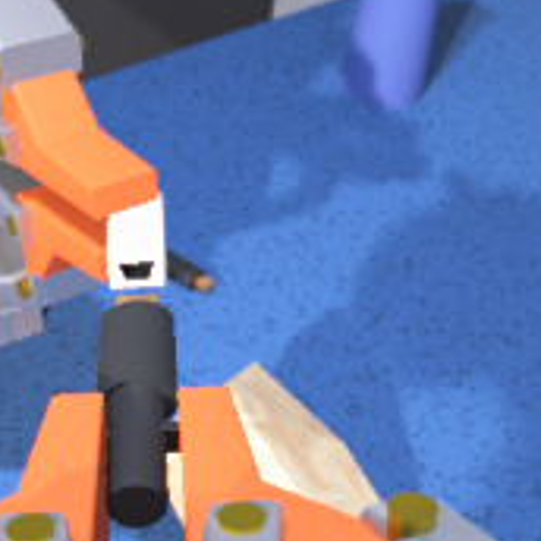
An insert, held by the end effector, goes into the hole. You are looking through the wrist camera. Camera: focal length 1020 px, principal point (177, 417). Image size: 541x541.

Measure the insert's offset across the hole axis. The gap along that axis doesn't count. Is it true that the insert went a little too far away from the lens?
No

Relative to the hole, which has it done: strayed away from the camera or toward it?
toward

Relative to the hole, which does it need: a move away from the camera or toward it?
away
